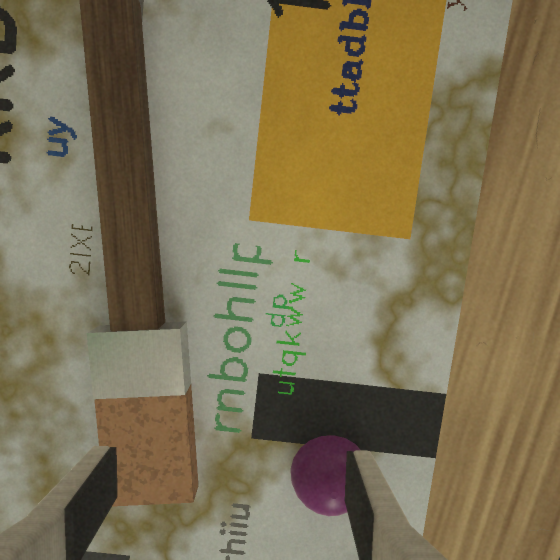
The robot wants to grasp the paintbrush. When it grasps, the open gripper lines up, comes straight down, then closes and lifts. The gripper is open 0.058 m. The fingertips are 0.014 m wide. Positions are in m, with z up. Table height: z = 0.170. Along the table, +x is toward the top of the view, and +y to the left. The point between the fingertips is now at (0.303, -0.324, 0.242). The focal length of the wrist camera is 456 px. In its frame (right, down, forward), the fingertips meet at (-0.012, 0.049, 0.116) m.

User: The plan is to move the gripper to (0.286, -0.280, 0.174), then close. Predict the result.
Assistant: It's held firmly, and lifts cleanly.

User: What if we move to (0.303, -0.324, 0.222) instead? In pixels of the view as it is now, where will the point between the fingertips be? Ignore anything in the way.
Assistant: (238, 437)

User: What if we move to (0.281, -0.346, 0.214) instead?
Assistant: (309, 490)

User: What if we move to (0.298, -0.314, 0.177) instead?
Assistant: (222, 395)

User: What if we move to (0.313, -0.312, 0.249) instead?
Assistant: (178, 448)
